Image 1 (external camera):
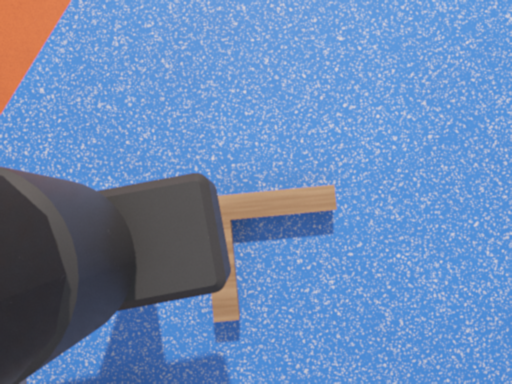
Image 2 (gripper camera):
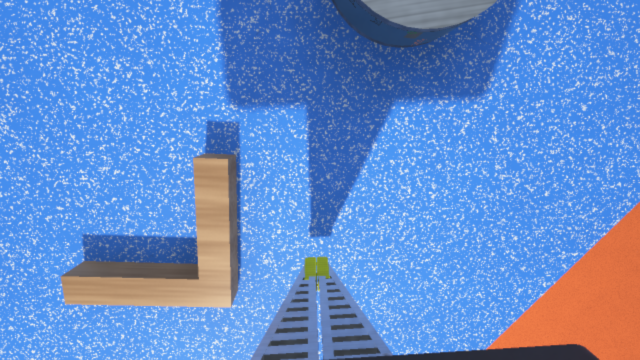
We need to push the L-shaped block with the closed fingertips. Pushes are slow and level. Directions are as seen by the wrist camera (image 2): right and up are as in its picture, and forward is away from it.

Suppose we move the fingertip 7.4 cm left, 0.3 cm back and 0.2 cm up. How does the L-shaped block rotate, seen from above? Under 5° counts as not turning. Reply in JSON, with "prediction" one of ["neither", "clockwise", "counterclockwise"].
{"prediction": "neither"}
